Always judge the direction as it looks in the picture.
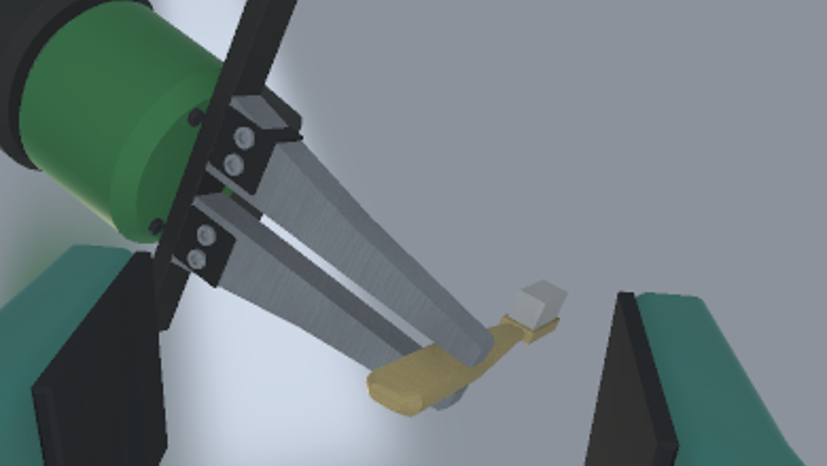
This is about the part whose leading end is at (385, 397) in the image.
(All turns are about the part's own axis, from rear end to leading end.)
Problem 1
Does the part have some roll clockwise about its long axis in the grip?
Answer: no
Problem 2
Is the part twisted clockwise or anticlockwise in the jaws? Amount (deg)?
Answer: 8 deg anticlockwise
